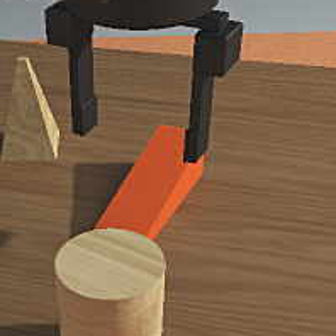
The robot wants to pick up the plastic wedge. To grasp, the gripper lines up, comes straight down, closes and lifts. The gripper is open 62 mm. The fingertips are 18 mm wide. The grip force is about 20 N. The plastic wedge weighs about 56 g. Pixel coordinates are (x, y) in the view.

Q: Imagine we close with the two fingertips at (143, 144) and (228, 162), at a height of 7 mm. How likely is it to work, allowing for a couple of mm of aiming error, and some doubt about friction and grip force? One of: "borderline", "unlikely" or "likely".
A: unlikely
